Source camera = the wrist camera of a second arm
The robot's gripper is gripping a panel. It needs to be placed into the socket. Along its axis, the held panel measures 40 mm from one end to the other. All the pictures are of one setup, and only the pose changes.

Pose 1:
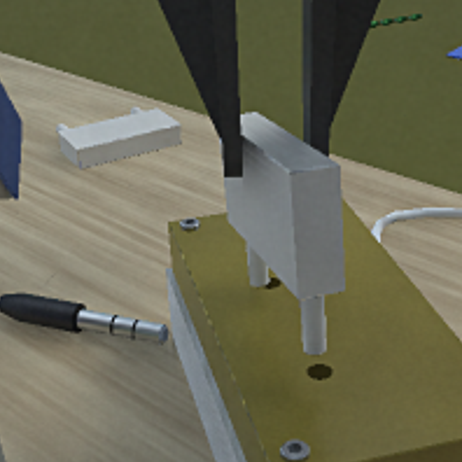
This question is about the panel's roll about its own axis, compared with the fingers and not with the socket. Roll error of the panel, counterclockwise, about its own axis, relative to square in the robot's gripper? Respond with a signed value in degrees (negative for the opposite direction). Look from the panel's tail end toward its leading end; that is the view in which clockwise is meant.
14.6
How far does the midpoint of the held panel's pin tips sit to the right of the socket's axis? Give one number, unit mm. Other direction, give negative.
-2
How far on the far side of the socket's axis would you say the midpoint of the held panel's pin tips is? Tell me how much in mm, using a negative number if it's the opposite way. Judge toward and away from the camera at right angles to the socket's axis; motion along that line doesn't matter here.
-5
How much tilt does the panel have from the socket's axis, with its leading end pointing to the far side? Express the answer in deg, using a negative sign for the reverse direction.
-8.1
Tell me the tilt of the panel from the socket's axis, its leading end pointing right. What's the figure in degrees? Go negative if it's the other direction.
3.4
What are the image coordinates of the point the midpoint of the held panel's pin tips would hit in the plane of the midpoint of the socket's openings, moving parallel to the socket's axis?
[285, 335]
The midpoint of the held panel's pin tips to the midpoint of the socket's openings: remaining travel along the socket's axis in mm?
6 mm

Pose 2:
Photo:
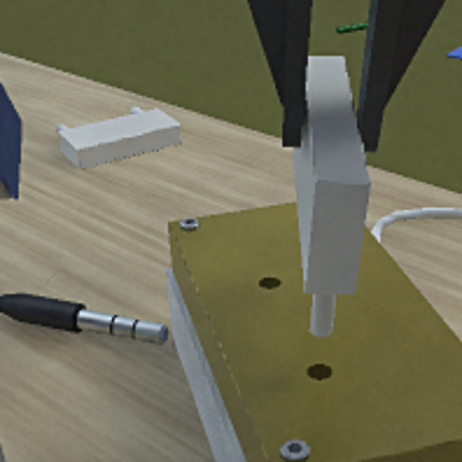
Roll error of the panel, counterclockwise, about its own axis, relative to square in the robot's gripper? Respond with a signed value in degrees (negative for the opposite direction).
5.1
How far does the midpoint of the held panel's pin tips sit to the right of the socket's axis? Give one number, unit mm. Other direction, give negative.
5
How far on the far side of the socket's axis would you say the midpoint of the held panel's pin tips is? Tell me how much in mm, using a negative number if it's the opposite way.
1
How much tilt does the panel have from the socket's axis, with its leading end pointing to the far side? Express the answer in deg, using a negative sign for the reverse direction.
7.0
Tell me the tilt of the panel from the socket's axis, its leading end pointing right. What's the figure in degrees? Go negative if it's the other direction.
-3.9
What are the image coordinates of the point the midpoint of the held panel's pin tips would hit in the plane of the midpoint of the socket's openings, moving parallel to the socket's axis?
[314, 320]
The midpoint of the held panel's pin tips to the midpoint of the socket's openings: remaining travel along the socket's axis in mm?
12 mm

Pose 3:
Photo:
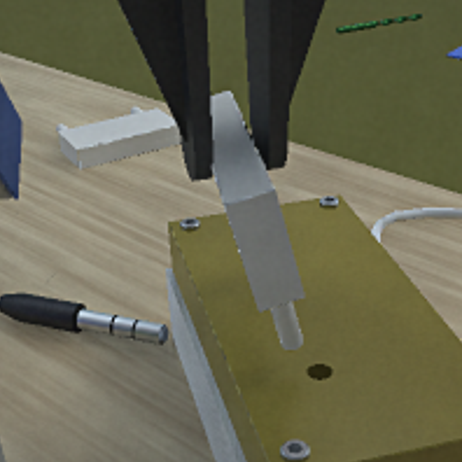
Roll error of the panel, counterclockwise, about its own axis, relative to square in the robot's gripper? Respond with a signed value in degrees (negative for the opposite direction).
-5.2
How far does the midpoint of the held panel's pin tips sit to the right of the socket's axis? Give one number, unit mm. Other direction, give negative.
-4
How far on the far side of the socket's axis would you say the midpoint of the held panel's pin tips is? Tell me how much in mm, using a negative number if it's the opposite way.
1
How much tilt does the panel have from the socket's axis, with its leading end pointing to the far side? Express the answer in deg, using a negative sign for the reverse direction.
3.9
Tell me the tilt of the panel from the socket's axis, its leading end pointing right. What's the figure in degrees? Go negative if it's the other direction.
12.8
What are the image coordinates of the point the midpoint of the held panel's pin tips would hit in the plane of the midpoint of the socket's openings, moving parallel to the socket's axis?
[275, 320]
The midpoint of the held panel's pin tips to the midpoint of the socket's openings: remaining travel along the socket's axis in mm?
7 mm

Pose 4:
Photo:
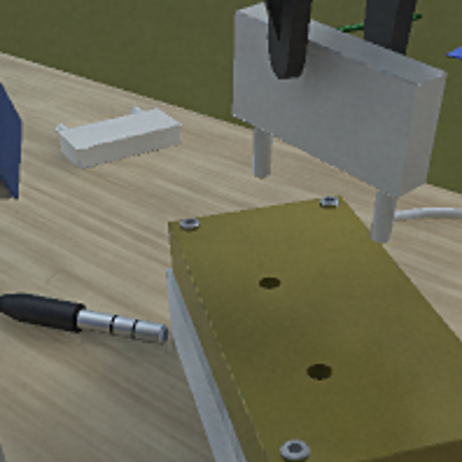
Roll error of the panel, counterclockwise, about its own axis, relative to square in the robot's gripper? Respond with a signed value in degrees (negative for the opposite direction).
29.2
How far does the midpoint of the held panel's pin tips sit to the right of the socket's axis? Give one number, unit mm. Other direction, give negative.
6
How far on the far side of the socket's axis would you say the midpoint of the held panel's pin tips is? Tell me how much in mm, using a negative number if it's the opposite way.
21
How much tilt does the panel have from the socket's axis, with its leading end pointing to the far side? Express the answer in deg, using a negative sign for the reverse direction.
5.0
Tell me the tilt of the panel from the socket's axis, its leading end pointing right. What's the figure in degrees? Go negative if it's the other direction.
-4.4
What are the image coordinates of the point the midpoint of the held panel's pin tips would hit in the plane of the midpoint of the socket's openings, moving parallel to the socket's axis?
[316, 276]
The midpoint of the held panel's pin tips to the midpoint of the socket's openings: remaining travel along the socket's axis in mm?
20 mm

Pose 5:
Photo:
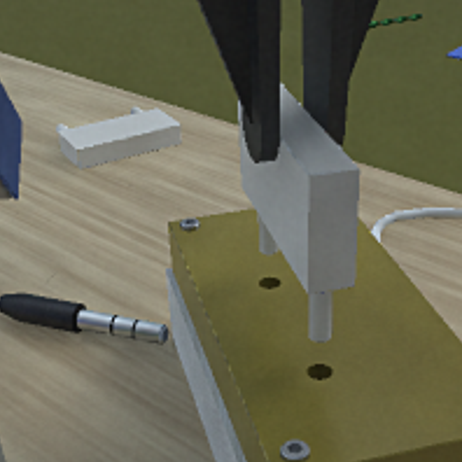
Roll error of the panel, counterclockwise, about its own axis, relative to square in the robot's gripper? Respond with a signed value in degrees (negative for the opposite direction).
0.0
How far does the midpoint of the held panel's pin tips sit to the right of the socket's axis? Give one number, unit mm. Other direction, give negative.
0
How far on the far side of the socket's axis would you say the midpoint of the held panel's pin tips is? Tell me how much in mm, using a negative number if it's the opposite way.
0
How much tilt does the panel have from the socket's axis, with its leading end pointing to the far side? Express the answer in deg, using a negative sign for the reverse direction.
0.0
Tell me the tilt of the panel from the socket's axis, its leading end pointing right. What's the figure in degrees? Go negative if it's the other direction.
0.0
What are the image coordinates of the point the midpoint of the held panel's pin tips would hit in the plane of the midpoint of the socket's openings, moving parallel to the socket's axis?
[292, 323]
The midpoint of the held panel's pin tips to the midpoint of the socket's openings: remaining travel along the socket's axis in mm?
9 mm

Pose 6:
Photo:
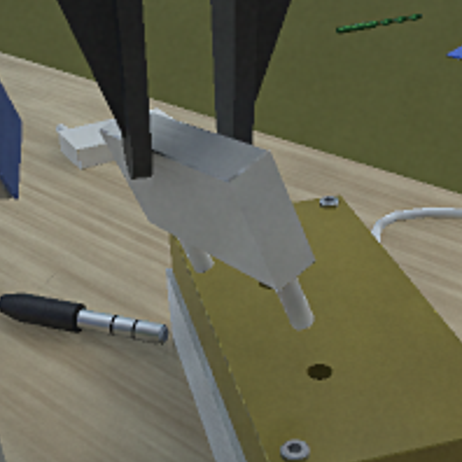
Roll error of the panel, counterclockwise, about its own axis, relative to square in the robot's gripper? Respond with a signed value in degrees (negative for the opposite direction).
20.9
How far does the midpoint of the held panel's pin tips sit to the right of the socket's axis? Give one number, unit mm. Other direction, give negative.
-9
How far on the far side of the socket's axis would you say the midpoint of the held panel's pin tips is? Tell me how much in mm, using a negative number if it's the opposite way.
-6
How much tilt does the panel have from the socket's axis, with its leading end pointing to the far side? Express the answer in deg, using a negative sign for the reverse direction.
5.5
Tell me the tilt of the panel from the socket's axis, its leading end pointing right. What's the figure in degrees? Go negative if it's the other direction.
19.1
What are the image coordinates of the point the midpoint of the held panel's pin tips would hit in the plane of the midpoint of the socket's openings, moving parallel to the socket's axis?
[252, 340]
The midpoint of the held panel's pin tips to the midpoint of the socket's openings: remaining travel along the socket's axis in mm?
12 mm

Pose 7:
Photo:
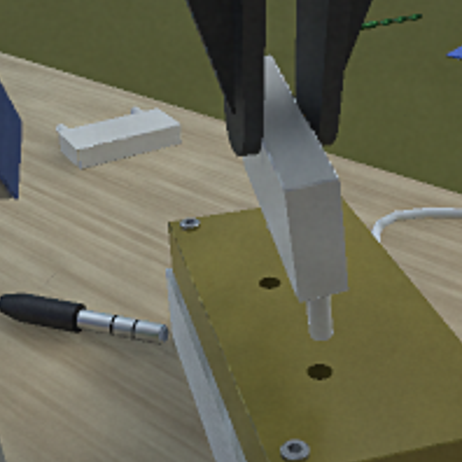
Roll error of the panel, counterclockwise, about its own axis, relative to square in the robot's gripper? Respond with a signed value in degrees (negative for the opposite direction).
-3.3
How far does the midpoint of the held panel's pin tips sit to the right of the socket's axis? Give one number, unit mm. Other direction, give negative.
1
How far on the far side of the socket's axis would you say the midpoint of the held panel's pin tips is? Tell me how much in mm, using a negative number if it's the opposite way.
-3
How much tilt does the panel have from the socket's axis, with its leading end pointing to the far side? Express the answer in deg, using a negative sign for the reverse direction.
8.2
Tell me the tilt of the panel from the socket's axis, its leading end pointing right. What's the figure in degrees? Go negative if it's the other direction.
5.7
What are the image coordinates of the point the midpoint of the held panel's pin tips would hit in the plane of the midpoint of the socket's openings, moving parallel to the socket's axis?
[298, 332]
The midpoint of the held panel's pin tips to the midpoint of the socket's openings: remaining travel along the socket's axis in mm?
14 mm

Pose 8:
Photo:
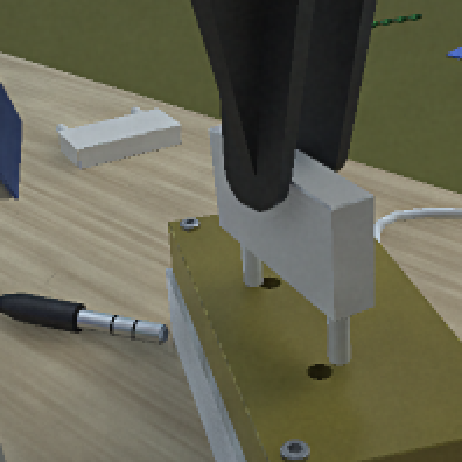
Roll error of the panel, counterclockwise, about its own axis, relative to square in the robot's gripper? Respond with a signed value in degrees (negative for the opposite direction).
-18.3
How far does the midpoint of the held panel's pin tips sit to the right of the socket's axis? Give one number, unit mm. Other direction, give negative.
0
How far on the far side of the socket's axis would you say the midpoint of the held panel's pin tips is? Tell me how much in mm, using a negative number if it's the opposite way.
0
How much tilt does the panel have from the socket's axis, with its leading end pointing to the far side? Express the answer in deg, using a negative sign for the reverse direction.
0.1
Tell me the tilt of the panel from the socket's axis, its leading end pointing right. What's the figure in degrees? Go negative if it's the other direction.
2.8
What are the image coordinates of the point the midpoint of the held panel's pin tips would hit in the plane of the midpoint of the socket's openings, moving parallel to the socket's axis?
[293, 324]
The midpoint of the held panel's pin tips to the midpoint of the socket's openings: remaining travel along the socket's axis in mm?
1 mm
